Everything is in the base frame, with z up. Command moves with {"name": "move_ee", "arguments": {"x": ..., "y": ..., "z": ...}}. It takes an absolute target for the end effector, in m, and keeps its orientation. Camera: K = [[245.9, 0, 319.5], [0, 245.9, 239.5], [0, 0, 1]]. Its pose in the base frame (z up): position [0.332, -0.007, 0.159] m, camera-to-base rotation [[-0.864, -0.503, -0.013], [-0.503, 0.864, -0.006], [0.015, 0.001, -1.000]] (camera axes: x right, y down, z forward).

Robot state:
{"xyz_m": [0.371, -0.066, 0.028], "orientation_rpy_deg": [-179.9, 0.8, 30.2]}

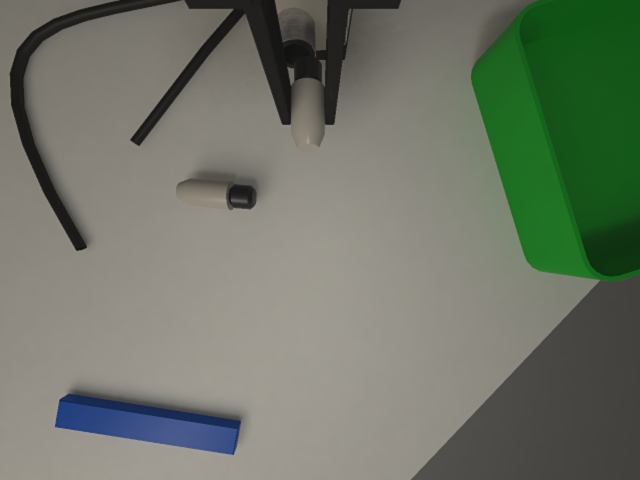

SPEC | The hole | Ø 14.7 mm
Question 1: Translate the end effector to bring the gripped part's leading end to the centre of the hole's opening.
{"name": "move_ee", "arguments": {"x": 0.379, "y": -0.067, "z": 0.026}}
